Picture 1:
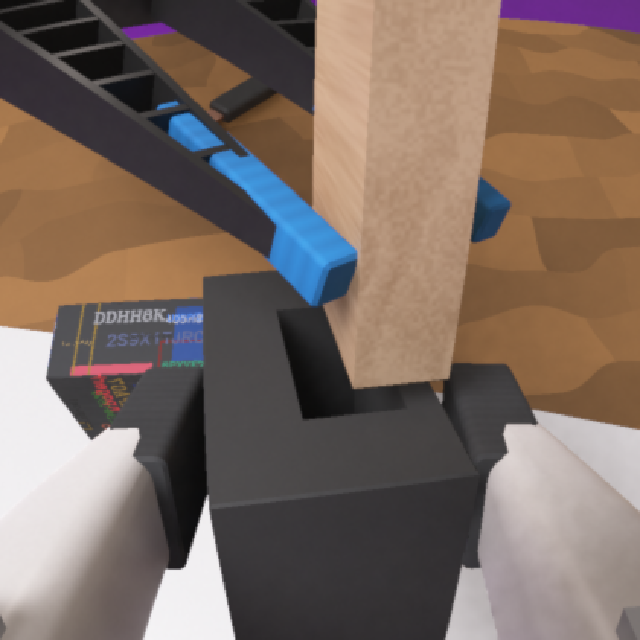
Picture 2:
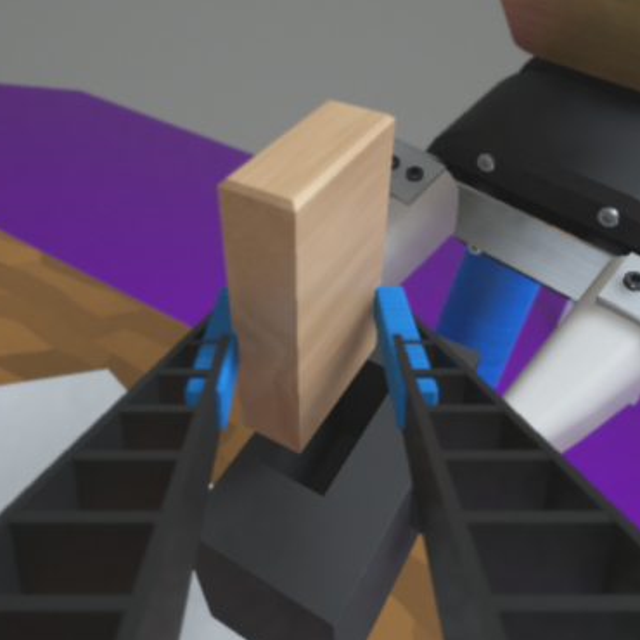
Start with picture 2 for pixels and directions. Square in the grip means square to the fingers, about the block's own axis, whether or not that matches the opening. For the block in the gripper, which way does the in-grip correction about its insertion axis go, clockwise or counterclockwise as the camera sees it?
counterclockwise
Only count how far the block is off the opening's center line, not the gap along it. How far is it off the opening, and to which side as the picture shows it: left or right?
4.2 mm to the left
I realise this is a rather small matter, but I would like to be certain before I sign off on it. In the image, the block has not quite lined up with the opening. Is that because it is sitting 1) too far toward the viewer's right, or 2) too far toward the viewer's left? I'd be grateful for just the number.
2
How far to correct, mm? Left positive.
-4.2 mm
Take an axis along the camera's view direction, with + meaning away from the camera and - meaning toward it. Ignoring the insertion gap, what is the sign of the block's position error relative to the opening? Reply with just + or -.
+
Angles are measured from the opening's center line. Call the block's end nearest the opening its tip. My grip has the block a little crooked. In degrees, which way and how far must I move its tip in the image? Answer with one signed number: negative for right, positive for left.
-2°
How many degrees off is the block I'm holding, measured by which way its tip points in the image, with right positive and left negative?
-2°
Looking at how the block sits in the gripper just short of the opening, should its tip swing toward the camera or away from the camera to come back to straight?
Its tip should swing 4° away from the camera.
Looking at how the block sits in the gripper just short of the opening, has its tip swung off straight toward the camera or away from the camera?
Its tip has swung 4° toward the camera.
